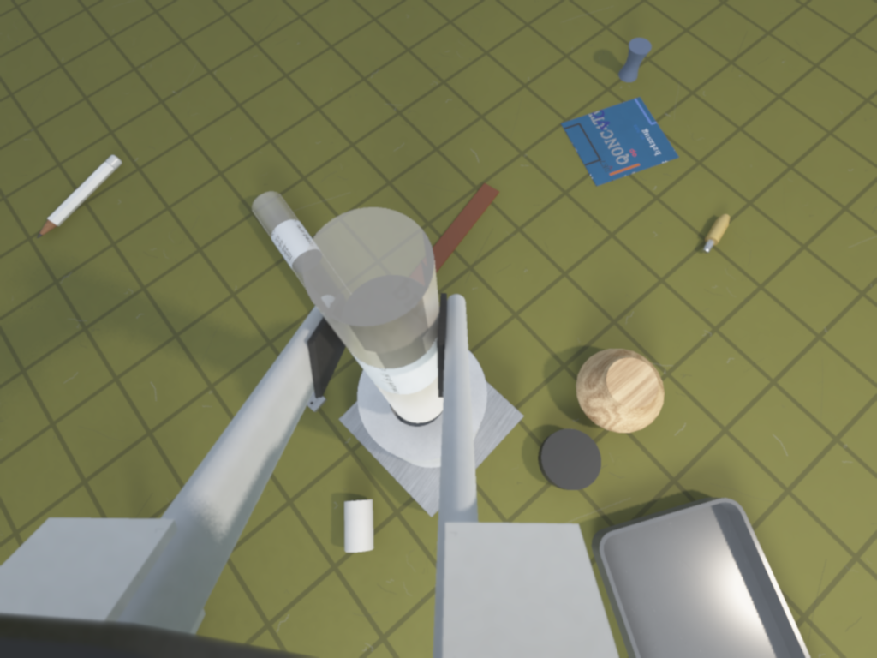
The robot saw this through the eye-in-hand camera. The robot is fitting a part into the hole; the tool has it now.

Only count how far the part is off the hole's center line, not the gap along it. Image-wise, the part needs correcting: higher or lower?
Higher

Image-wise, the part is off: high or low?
Low

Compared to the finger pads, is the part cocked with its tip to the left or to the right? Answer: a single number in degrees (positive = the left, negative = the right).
0

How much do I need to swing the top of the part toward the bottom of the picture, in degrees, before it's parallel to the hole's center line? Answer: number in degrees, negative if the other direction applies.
1

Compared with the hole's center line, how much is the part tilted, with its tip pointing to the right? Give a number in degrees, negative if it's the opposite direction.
0

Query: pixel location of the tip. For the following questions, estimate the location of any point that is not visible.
(419, 393)

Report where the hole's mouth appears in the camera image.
(417, 397)

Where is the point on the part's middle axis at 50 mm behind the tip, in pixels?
(408, 365)

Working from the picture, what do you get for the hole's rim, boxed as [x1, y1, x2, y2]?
[389, 370, 445, 426]

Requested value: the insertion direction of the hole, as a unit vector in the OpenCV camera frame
[0.03, 0.31, 0.95]

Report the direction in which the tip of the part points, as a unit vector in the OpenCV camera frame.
[0.04, 0.33, 0.94]

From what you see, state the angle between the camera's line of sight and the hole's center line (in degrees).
11°

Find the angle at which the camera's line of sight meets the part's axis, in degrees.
12°

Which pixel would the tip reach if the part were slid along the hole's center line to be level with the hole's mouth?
(421, 400)

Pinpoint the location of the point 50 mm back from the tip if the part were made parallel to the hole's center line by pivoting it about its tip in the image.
(408, 367)

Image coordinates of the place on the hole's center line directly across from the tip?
(414, 390)
